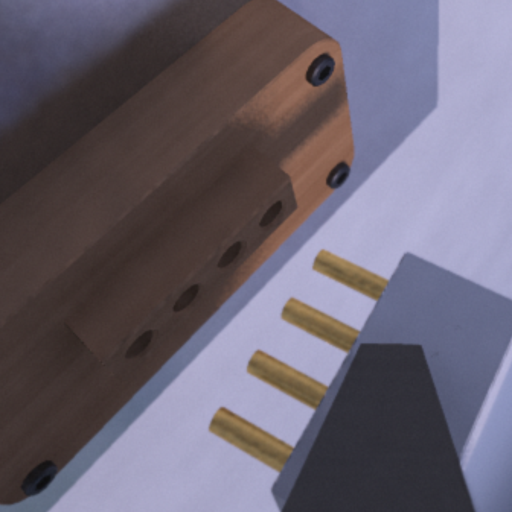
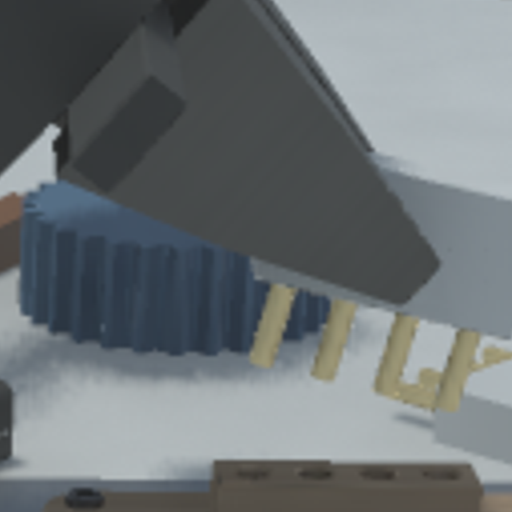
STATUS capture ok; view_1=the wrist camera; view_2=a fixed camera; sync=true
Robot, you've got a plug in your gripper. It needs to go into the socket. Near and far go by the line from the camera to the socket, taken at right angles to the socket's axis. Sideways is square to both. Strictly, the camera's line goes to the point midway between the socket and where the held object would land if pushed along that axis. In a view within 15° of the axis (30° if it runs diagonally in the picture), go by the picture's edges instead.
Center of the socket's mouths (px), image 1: (210, 278)
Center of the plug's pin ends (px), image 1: (270, 334)
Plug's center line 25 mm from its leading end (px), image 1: (443, 425)
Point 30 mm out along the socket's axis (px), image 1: (375, 429)
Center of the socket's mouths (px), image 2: (346, 472)
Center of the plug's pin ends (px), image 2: (352, 385)
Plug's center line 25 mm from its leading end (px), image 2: (411, 199)
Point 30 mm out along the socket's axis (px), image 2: (364, 249)
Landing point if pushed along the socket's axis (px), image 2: (345, 472)
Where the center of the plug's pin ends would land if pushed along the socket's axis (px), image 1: (210, 278)
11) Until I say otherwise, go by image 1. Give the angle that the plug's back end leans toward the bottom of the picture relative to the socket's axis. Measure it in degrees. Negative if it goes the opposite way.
-13
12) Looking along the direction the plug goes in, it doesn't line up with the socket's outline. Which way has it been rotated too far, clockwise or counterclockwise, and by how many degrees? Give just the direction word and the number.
clockwise 4
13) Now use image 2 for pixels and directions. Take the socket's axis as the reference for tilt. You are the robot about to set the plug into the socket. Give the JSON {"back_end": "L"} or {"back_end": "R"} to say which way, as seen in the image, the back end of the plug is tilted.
{"back_end": "R"}
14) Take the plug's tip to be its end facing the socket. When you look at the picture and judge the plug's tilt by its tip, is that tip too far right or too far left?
The tip is too far left.
